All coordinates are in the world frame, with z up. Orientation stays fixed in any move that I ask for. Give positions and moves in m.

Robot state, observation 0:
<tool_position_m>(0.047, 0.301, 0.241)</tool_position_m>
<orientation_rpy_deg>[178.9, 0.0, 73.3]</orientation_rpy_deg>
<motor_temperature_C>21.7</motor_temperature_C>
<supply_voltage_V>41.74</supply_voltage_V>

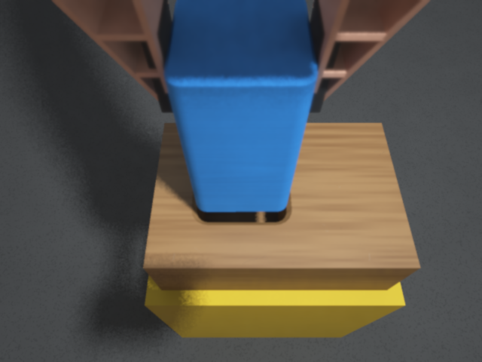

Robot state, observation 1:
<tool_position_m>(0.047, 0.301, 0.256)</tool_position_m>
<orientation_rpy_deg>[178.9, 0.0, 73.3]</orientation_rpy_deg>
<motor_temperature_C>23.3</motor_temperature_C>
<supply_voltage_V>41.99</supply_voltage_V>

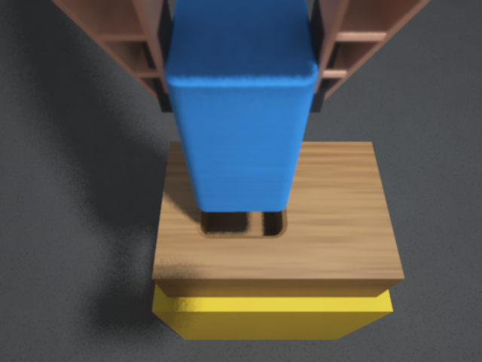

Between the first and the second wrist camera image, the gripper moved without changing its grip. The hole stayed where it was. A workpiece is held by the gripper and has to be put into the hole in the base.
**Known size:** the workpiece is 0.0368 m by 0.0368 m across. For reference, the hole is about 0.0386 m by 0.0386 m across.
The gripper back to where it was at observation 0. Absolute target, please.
(0.047, 0.301, 0.241)
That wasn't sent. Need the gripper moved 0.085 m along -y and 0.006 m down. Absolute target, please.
(0.047, 0.216, 0.250)
